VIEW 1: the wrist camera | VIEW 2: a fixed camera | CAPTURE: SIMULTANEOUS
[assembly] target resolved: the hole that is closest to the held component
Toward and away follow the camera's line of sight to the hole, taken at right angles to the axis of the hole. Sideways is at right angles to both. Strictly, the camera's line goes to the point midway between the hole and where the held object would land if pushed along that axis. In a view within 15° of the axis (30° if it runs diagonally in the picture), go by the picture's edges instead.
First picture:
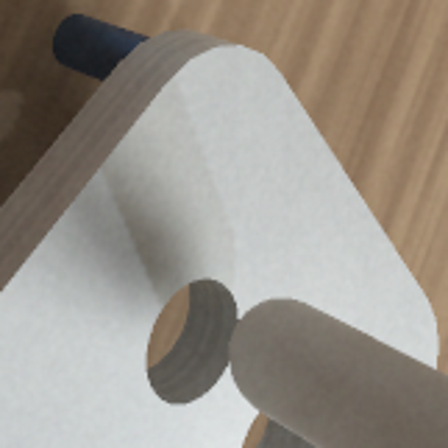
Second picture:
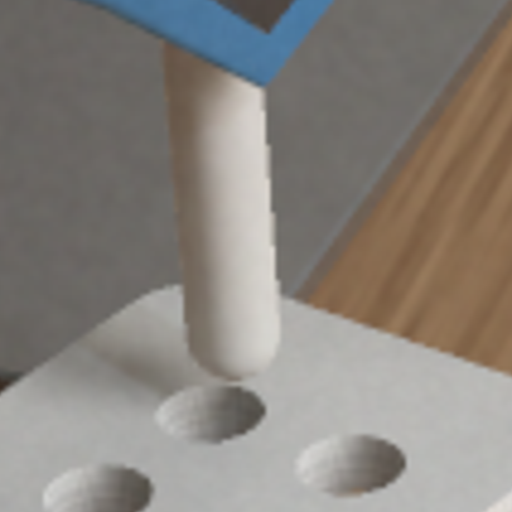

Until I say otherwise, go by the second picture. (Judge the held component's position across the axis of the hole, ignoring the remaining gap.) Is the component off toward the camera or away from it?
away
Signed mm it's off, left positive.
-2.6 mm
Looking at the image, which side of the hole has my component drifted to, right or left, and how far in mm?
Right, 2.6 mm
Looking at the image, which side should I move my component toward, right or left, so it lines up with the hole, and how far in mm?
Left, 2.6 mm
